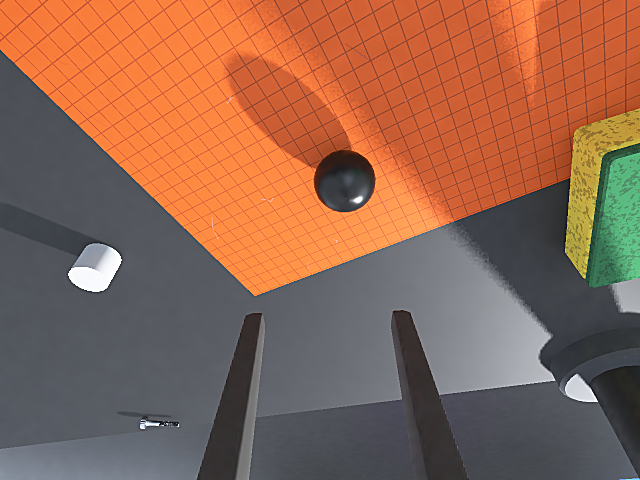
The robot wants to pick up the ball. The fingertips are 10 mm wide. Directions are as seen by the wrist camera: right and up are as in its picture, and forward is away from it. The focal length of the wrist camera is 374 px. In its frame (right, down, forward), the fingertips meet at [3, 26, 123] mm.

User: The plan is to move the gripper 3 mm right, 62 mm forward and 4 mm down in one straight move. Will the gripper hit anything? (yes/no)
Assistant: no
